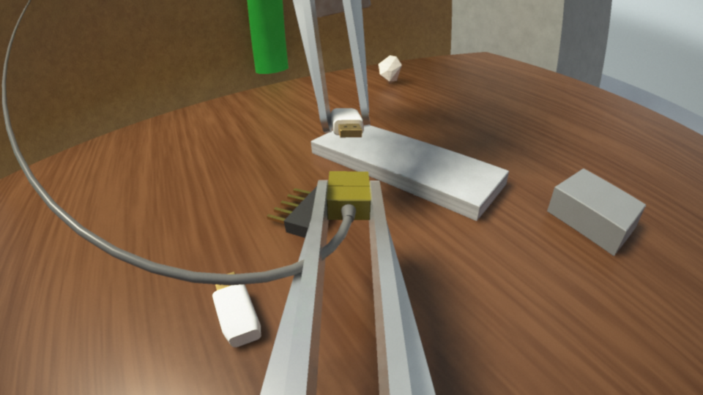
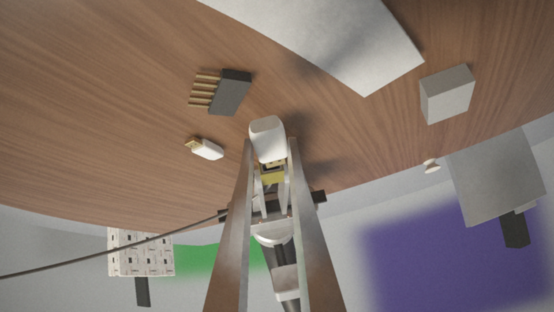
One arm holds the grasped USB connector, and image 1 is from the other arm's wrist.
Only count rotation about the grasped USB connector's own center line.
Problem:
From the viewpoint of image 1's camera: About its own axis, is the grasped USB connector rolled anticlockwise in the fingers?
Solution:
No

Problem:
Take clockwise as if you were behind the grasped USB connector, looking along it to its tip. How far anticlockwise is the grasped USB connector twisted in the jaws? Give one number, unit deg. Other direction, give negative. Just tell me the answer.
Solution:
+11

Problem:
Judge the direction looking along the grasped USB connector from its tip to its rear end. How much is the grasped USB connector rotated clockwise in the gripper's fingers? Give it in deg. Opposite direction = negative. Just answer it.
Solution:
+11

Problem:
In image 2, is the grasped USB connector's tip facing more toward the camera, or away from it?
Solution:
Away
